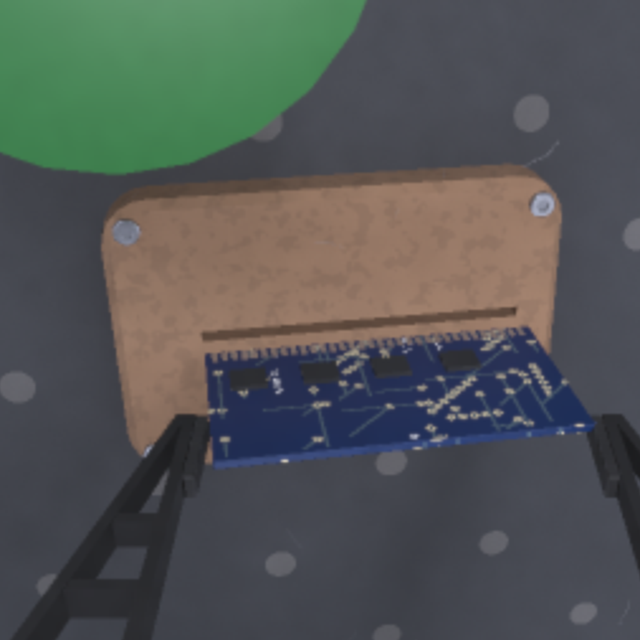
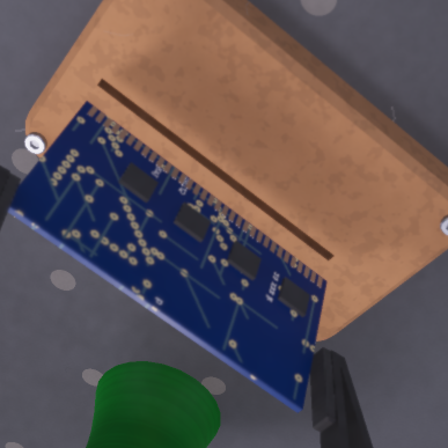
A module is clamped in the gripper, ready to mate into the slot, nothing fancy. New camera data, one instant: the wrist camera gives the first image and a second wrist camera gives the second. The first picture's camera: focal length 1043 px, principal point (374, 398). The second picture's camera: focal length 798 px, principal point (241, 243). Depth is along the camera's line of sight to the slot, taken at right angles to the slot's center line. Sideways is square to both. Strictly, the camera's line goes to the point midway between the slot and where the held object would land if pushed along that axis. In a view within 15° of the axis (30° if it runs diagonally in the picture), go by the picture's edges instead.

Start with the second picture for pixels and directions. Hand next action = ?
It's lined up and straight, so guide it straight in.
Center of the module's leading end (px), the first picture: (370, 342)
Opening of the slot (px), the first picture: (362, 323)
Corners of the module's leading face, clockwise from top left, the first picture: (211, 352), (522, 326), (521, 333), (211, 359)
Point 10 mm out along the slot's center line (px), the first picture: (370, 344)
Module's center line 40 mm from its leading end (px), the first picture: (408, 444)
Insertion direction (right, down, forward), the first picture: [-0.17, -0.49, 0.85]
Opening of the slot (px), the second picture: (220, 173)
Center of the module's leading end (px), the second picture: (210, 196)
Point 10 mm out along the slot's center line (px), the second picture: (210, 196)
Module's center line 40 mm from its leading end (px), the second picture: (160, 312)
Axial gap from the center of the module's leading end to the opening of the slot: 9.5 mm
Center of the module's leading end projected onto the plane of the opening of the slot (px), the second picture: (219, 174)
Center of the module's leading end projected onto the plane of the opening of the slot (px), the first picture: (362, 322)
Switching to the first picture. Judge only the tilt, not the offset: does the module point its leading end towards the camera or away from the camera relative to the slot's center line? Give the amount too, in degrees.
0.0°
